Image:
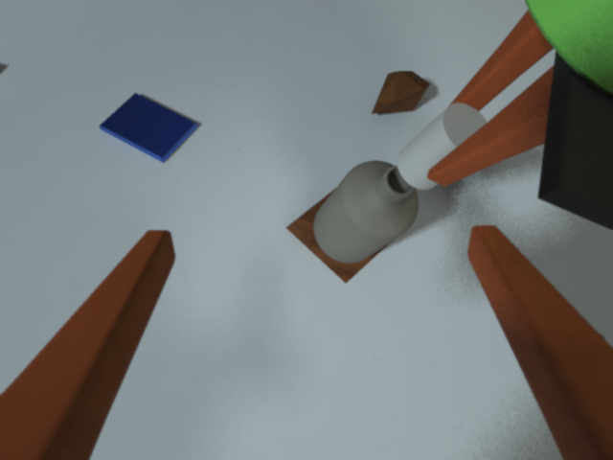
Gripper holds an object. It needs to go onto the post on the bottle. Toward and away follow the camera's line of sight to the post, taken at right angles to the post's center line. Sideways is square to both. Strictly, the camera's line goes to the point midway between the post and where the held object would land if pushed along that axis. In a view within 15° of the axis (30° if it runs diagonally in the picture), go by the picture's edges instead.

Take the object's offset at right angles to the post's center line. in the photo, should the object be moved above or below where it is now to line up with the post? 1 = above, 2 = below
1

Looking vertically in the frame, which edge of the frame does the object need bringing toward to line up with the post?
The top edge

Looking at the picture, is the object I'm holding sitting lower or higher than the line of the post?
lower

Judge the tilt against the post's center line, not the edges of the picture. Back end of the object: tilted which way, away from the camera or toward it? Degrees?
Away from the camera, 6°

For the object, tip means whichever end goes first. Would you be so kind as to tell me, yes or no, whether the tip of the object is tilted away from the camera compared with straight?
No

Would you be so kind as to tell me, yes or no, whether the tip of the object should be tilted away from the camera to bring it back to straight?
Yes
